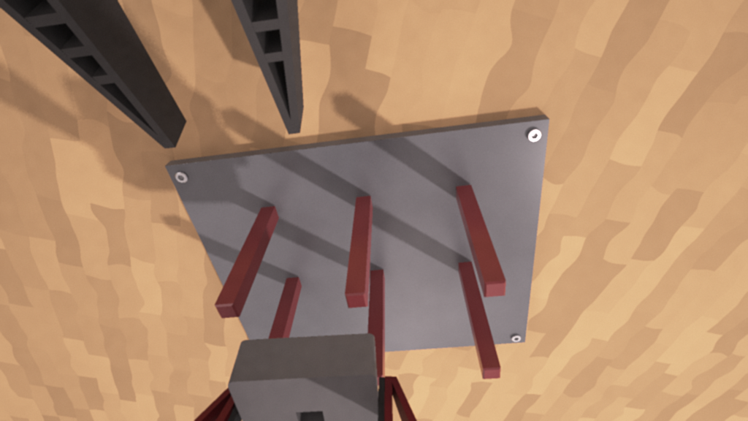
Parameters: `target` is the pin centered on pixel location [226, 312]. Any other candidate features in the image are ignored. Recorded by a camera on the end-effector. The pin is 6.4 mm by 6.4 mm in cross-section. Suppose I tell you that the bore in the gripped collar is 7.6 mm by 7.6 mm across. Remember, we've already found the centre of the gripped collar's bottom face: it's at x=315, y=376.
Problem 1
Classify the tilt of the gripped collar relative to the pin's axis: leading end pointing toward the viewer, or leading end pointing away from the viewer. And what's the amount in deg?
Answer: 1.4° away
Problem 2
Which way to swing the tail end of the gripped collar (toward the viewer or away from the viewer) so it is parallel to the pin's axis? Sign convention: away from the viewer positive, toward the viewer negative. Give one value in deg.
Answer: 1.4
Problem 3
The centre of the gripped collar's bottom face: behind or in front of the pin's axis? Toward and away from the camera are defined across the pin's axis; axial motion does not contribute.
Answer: behind
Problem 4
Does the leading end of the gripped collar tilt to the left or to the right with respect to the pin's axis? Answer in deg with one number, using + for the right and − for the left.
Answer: -2.8
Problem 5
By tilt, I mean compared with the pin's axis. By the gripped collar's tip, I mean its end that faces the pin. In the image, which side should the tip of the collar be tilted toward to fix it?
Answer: Right
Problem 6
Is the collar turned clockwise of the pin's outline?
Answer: Yes.
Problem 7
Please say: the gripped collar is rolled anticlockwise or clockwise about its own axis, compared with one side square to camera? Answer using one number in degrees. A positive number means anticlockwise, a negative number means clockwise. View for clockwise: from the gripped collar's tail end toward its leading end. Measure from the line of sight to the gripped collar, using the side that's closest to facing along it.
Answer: 10.8
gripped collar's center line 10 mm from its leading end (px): x=312, y=407
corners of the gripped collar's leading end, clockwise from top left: x=239, y=339, x=374, y=332, x=379, y=407, x=265, y=413
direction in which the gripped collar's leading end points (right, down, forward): [-0.03, -0.55, 0.84]
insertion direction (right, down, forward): [0.02, -0.55, 0.83]
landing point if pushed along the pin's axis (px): x=320, y=342
